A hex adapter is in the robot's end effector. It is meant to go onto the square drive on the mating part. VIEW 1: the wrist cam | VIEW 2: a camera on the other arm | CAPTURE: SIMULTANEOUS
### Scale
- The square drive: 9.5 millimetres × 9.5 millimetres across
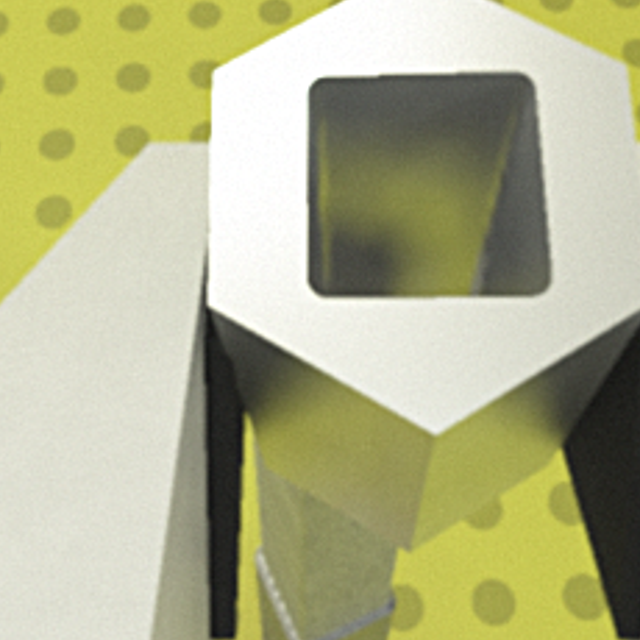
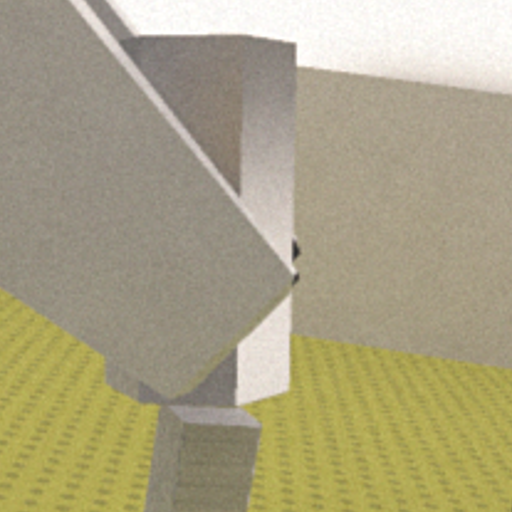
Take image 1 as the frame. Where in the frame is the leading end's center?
(403, 384)
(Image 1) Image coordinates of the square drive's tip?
(335, 376)
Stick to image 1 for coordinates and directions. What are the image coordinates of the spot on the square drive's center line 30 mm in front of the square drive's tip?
(348, 155)
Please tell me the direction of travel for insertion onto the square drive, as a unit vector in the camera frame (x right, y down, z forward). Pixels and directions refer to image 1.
[0.01, 0.59, 0.80]
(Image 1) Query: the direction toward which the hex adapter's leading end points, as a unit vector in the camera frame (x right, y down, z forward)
[0.05, 0.47, 0.88]
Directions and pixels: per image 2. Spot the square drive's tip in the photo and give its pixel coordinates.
(210, 411)
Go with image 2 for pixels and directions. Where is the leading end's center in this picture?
(195, 389)
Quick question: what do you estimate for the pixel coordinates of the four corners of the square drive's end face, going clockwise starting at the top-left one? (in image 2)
(159, 396), (233, 401), (264, 426), (184, 422)
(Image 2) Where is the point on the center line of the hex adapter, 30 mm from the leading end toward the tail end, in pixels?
(199, 115)
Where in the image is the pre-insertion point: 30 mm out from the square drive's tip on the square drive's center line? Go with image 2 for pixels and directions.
(252, 151)
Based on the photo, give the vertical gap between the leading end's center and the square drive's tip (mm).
3 mm
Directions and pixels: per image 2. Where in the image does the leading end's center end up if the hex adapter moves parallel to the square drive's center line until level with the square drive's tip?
(190, 418)
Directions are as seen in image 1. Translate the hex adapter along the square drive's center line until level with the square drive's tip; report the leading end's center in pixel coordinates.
(400, 403)
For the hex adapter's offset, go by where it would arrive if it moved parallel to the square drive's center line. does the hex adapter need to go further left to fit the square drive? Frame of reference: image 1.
yes
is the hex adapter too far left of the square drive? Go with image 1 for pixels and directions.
no
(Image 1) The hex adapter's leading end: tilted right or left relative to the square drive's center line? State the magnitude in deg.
Right, 1°
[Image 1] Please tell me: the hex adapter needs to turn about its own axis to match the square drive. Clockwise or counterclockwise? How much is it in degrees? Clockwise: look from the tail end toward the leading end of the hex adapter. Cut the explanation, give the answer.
Counterclockwise, 25°
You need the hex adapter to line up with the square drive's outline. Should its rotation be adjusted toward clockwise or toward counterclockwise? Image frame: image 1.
It should be adjusted toward counterclockwise.
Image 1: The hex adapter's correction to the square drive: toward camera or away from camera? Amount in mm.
Away from camera, 1 mm.
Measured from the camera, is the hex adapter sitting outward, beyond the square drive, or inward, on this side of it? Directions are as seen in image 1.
Inward
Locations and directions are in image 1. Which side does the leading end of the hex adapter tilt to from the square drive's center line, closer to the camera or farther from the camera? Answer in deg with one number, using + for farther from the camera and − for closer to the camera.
8
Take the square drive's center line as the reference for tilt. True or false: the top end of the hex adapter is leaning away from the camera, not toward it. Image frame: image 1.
False
